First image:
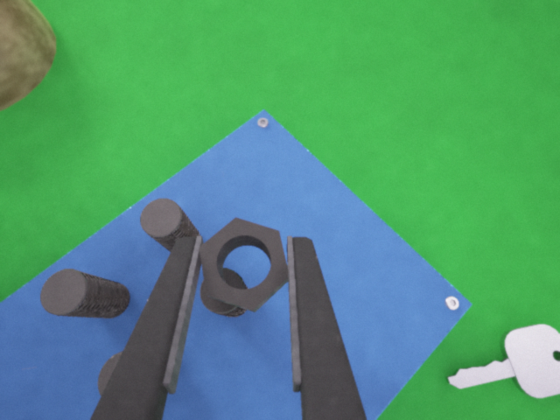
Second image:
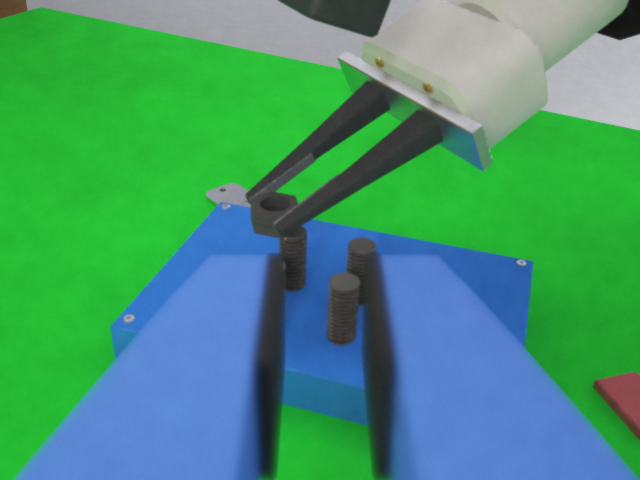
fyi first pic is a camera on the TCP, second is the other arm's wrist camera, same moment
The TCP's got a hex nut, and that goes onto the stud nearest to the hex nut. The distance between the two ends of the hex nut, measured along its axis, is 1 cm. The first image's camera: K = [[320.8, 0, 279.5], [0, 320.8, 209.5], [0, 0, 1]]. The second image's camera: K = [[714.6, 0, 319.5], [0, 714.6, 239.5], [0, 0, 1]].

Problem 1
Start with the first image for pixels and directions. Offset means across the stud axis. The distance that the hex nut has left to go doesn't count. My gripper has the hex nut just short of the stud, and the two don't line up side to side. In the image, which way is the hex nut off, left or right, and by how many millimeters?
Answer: Right, 6.3 mm
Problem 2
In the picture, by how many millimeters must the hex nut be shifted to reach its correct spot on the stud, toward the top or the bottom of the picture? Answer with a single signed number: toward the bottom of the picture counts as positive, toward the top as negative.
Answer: +5.3 mm
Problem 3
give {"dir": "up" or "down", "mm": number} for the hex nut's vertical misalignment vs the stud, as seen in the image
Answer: {"dir": "up", "mm": 5.3}
